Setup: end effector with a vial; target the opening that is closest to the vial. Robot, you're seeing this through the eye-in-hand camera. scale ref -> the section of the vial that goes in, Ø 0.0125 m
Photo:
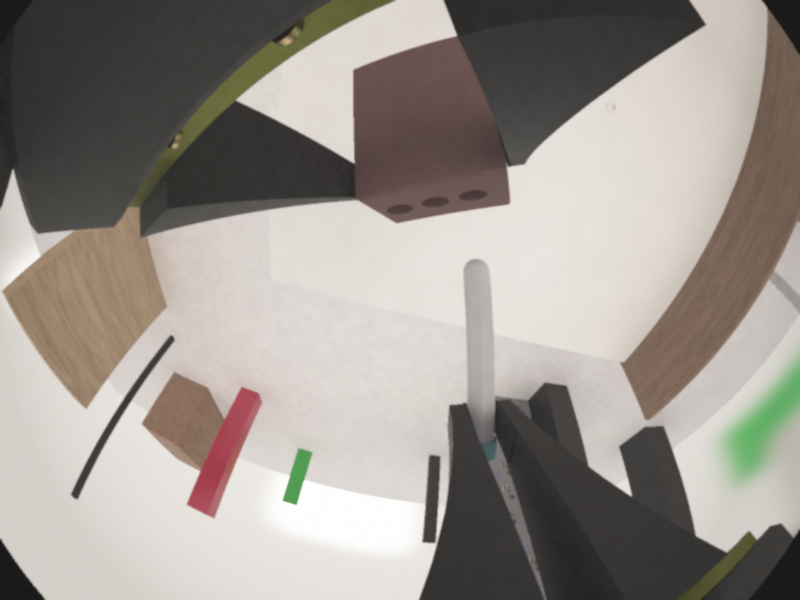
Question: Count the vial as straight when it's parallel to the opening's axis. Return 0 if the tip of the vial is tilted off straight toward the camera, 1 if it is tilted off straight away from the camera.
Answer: 1

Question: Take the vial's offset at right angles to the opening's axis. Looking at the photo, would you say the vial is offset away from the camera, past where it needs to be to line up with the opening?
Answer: Yes

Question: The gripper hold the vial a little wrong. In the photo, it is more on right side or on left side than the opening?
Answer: Left side
